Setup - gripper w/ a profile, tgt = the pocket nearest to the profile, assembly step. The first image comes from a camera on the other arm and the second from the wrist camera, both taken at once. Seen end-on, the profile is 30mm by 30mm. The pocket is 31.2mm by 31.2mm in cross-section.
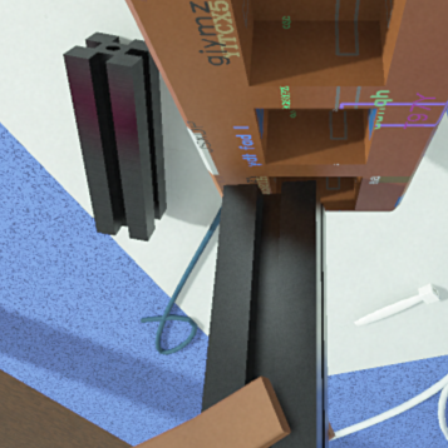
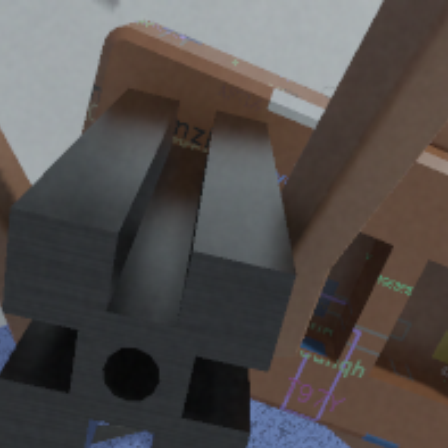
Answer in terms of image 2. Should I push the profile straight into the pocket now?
Not yet. Turn the profile 7° clockwise, as seen from its tail end. Shift the profile 8.9 mm to the left and 10.4 mm toward the bottom of the picture. Then slide it straight in.
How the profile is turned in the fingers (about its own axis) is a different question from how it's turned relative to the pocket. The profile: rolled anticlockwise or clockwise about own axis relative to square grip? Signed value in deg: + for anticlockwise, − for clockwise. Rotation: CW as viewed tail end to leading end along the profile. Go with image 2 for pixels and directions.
-11
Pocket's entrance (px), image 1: (315, 194)
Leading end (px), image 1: (278, 201)
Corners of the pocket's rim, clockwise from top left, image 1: (268, 176), (363, 176), (354, 210), (275, 210)
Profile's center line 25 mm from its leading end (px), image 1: (275, 272)
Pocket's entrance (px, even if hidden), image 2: (147, 223)
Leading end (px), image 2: (183, 179)
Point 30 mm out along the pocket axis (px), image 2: (130, 259)
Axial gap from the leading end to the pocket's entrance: 4.4 mm
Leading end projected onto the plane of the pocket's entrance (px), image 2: (185, 176)
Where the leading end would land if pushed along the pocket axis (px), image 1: (279, 189)
